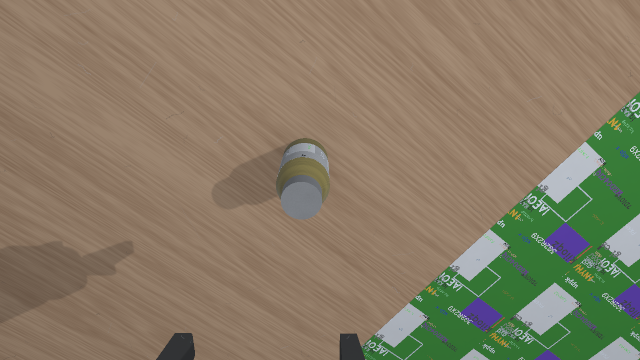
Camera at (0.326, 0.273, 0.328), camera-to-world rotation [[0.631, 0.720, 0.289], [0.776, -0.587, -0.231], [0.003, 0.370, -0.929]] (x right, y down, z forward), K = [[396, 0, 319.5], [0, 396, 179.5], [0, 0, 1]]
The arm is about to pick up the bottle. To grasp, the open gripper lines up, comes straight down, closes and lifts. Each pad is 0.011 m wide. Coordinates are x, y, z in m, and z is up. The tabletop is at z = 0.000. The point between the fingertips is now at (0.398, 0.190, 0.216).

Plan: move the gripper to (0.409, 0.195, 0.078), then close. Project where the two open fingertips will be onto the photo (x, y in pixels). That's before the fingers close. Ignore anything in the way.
(268, 197) and (344, 198)

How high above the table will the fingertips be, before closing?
0.078 m

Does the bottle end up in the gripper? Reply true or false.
true
